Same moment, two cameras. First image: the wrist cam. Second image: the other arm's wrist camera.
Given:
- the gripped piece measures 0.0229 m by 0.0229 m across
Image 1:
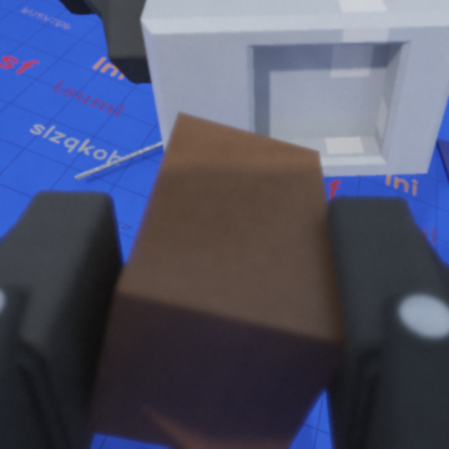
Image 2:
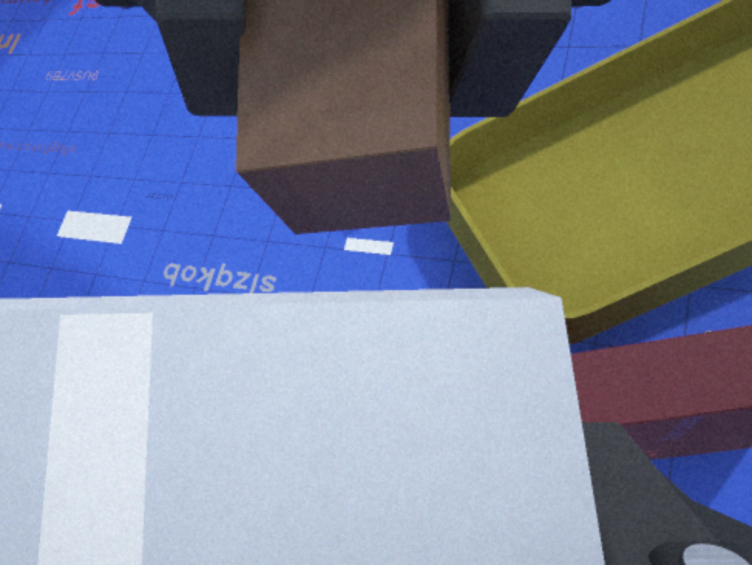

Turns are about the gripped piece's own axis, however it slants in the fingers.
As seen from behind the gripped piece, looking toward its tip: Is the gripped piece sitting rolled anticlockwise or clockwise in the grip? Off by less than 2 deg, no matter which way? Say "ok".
clockwise
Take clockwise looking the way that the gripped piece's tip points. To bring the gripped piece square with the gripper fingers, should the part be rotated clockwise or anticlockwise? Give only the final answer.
anticlockwise
